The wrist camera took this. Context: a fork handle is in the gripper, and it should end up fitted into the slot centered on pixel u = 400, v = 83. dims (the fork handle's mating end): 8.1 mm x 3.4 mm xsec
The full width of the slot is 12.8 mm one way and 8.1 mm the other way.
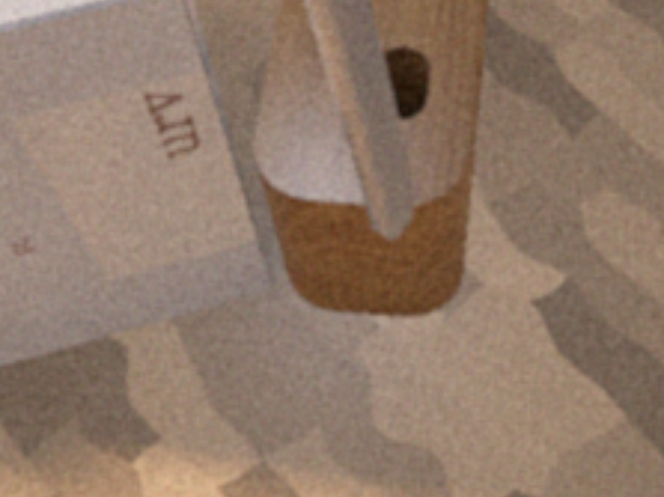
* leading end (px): (398, 226)
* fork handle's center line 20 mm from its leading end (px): (372, 129)
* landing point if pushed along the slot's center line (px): (398, 231)
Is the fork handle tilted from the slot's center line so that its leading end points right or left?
right
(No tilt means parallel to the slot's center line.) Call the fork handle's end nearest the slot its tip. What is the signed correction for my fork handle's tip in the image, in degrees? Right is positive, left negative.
-6°
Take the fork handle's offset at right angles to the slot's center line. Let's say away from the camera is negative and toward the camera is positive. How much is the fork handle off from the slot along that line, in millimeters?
+24.0 mm
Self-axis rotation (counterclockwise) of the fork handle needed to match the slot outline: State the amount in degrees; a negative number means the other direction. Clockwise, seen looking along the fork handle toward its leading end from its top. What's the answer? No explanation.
25
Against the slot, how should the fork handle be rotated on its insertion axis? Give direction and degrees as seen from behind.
Anticlockwise 25°
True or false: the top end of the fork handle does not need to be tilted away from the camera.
True
